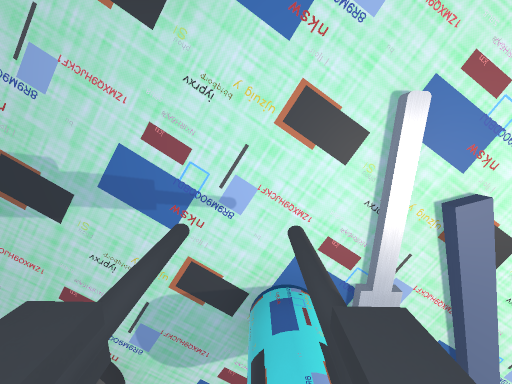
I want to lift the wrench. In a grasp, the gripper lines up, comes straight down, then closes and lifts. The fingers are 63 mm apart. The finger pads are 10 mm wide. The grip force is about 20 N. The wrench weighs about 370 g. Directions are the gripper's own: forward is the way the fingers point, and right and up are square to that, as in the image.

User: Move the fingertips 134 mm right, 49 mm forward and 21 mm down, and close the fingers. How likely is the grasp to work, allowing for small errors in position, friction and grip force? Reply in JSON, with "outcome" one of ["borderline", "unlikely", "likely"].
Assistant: {"outcome": "likely"}
